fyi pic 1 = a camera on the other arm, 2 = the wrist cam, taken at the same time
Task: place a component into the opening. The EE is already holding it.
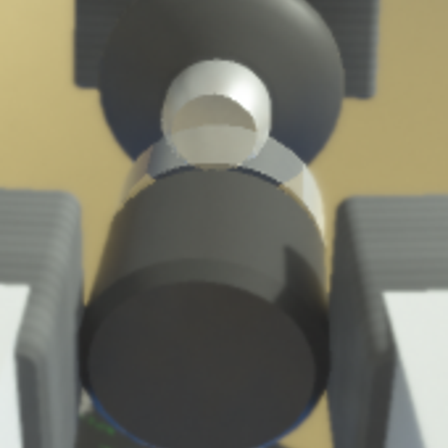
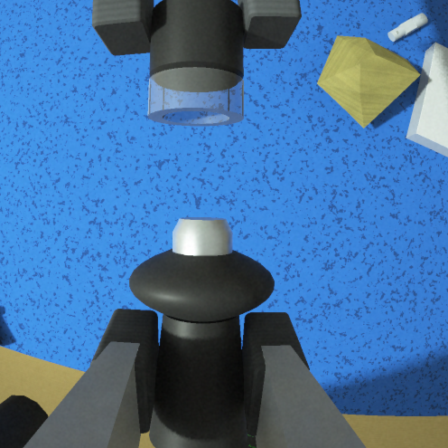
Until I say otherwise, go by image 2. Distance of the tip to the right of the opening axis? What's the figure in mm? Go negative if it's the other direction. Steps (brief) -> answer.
Tip at (202, 218), opening at (195, 118)
Gap along the axis ≈ 20.0 mm
Pushed straight in, it lands at (204, 118)
Its miss has a component of 8.7 px to the right
Scale that way ≈ 5.01 px/mm
Offset = 8.7 / 5.01 = 1.7 mm
=> 1.7

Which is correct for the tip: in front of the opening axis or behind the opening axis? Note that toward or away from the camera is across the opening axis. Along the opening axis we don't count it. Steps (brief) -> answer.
Image 2: tip at (202, 218), opening at (195, 118)
Image 1: tip at (214, 133), opening at (219, 218)
Let g be the gap along the axis, d the offset away from image 2's camera, and s the offset to the right in image 2
s ≈ 1.7 mm
In image 2 it looks 19.8 mm out along the axis: 0.98 g + 0.19 d = 19.8
In image 1 it looks 9.1 mm out along the axis: 0.49 g - 0.87 d - 0.08 s = 9.1
Solving: g = 20.1 mm, d = 0.7 mm
=> Behind
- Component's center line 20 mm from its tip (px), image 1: (223, 65)
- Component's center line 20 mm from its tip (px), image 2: (201, 315)
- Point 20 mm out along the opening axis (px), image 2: (194, 218)
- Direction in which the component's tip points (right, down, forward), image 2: [0.02, -1.00, -0.05]
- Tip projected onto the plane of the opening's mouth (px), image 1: (200, 223)

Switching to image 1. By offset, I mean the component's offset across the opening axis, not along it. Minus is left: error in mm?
-1.7 mm
